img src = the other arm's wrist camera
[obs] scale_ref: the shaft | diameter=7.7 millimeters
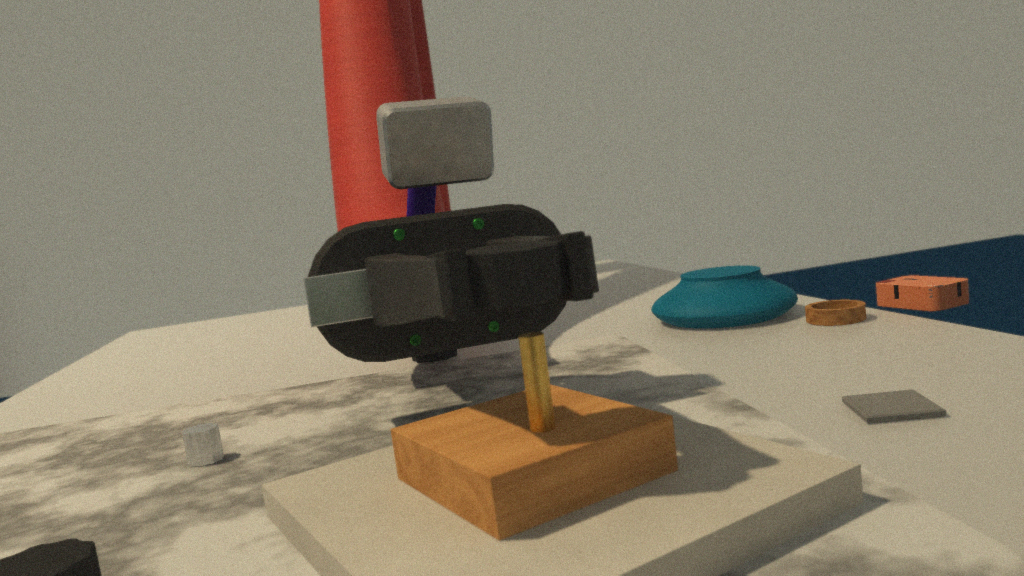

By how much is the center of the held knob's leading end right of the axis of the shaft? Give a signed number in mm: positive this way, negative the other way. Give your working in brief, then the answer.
Bottom at [516, 299], shaft at [530, 334]
Gap along the axis ≈ 11.2 mm
Pushed straight on, it lands at [521, 336]
Its miss has a component of 9.8 px left
Scale that way ≈ 3.38 px/mm
Offset = 9.8 / 3.38 = 2.9 mm
=> -2.9
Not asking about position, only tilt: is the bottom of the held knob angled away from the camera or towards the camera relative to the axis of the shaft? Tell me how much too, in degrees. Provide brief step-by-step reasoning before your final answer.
If it were straight, the held knob would be seen about 82° from end-on
It's seen about 81° from end-on
Its top leans 82 - 81 = 1° towards the camera, so its bottom points away from the camera
=> away, 1 deg
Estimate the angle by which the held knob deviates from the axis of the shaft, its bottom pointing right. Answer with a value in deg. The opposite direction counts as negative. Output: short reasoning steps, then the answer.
Bottom at [516, 299]
10 mm back along its center line: [512, 265]
If it were straight, that would be at [512, 265]
The difference has a component of 0.4 px right
At about 3.43 px/mm, that's 0.4 / 3.43 = 0.1 mm
Its top leans asin(0.1 / 10) = 1° that way, so its bottom points left
=> -1
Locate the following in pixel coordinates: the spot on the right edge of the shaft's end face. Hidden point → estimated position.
[543, 333]
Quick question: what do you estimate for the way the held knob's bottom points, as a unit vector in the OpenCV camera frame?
[0.12, 0.98, 0.15]
